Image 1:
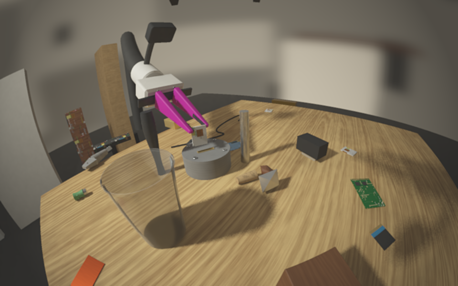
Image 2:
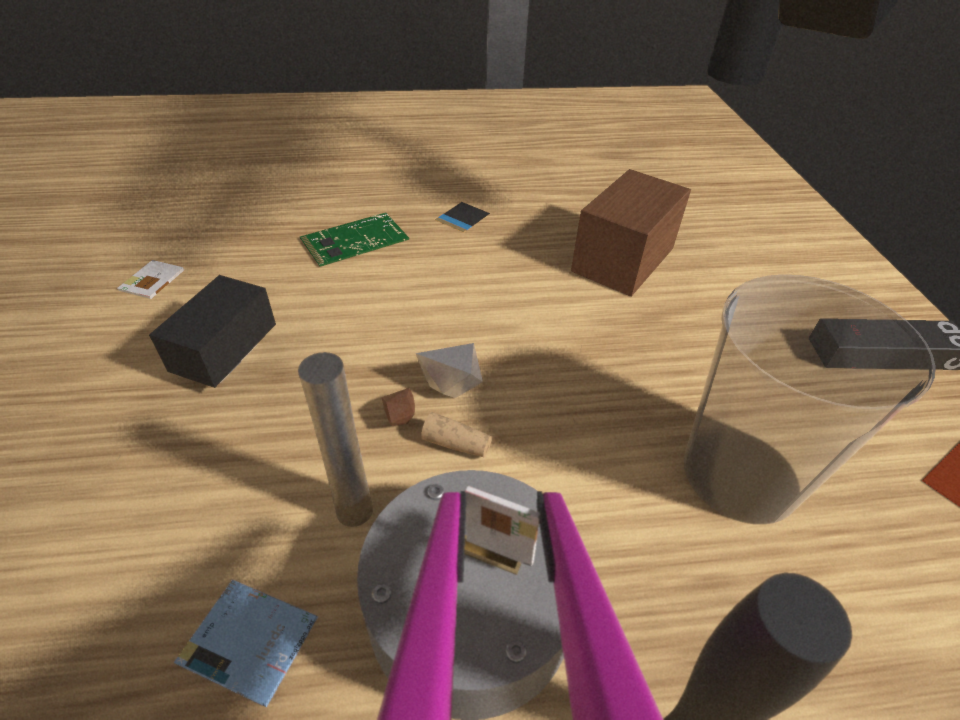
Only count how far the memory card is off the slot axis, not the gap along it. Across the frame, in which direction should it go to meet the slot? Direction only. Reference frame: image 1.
right

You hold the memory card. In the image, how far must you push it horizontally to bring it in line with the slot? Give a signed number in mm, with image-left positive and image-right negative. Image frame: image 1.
-7.3 mm

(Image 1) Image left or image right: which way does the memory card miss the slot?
Image left

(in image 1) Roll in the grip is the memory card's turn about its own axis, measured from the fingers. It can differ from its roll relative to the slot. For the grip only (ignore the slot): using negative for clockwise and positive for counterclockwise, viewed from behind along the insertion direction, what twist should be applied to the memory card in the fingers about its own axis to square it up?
23°

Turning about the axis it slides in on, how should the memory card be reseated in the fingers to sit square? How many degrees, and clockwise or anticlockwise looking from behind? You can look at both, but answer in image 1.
23 degrees anticlockwise
